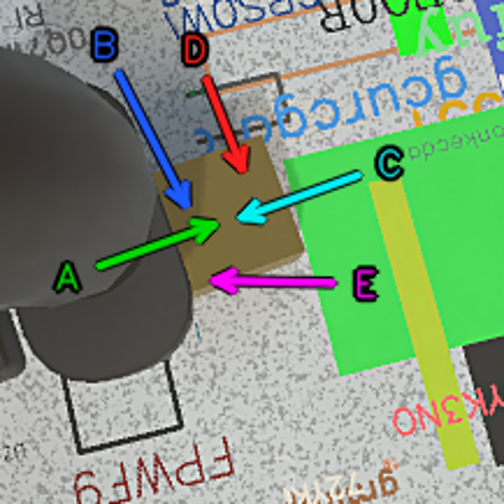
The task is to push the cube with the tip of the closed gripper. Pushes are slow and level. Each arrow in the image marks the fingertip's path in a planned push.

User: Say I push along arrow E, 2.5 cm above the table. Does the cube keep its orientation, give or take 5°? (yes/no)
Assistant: no

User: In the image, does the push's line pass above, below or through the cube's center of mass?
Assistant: Below it

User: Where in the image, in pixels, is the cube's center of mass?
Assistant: [224, 220]

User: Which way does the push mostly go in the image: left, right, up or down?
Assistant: left

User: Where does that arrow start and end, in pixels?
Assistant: From [332, 283] to [215, 280]
